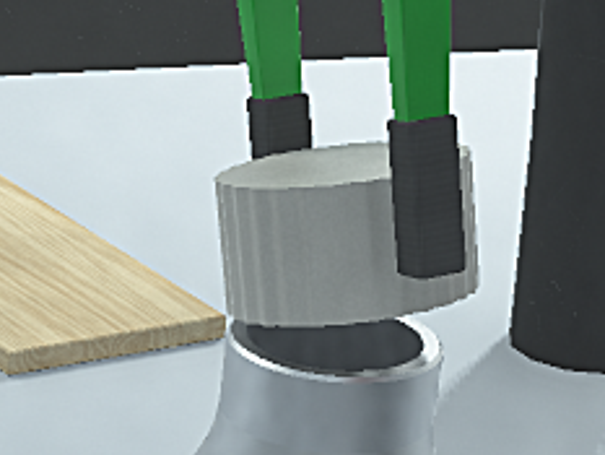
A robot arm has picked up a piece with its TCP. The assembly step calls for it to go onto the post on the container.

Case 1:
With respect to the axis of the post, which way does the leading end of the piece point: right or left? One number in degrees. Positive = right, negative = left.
11
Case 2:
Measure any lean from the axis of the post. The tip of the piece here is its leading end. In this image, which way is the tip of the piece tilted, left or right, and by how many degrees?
Right, 11 degrees
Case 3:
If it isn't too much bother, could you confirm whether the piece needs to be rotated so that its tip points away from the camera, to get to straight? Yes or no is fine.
Yes
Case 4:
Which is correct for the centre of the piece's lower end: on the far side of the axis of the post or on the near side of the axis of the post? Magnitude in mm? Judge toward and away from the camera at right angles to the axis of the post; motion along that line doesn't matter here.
Far side, 1 mm
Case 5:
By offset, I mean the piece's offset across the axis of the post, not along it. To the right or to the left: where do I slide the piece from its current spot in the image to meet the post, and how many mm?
To the left, 2 mm
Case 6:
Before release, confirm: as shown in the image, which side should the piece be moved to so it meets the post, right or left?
Left
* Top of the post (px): (335, 336)
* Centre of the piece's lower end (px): (351, 298)
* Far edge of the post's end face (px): (339, 299)
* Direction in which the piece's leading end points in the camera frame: [0.13, 0.93, 0.34]
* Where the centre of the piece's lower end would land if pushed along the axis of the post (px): (347, 335)
